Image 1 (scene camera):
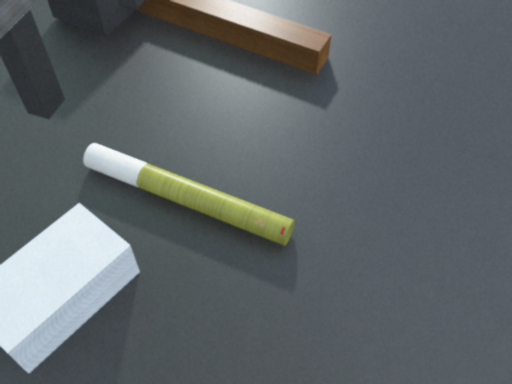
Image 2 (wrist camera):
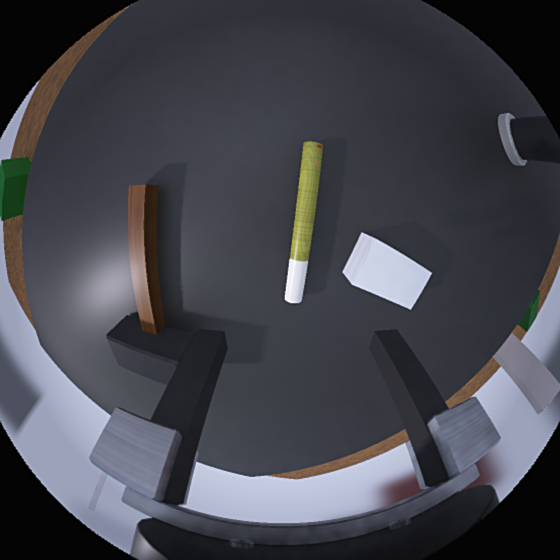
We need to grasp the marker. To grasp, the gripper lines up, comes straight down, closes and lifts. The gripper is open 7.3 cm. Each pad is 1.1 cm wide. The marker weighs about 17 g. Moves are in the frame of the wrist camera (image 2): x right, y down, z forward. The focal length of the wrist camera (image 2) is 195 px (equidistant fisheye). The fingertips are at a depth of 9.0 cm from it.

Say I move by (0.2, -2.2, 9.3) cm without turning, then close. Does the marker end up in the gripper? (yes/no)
yes

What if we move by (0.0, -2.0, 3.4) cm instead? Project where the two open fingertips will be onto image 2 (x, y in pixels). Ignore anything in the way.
(239, 293) and (350, 295)

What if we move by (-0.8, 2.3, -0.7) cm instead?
(211, 383) and (357, 384)

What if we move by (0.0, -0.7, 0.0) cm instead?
(226, 324) and (371, 324)

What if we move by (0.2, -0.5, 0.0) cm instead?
(230, 329) and (375, 329)

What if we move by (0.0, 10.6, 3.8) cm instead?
(249, 436) and (333, 435)

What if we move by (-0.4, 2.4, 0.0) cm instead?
(222, 380) and (358, 380)

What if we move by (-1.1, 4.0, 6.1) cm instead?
(235, 361) and (322, 363)

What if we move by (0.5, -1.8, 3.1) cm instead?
(247, 296) and (359, 297)
